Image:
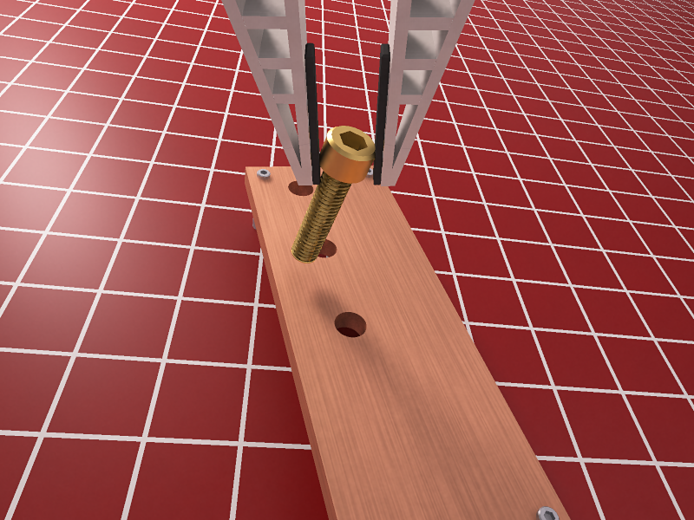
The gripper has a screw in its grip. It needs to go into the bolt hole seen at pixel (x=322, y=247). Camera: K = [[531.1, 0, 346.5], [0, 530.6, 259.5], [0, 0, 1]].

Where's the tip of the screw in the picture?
x=303, y=253
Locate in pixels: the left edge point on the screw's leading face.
x=291, y=249
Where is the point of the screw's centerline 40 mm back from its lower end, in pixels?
x=352, y=143
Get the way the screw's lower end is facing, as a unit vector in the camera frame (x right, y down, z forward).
[-0.34, 0.63, 0.70]
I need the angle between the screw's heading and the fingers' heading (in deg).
20°
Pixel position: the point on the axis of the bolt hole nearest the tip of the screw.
x=326, y=230
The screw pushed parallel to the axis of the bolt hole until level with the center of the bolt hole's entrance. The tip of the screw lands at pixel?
x=301, y=270
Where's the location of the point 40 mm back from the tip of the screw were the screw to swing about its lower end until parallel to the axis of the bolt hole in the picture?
x=324, y=129
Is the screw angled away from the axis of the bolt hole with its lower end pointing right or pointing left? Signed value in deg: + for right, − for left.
-10
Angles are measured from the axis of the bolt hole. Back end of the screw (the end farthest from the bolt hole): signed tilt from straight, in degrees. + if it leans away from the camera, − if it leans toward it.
-4°
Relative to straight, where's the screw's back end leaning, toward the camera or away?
It's leaning toward the camera.
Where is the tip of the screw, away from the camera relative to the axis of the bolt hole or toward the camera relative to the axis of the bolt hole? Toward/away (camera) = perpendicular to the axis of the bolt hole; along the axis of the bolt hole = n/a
toward
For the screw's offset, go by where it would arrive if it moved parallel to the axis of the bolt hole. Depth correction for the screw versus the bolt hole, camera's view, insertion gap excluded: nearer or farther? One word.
farther
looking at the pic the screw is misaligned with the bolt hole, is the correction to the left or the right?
to the right
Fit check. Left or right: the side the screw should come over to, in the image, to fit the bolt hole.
Right
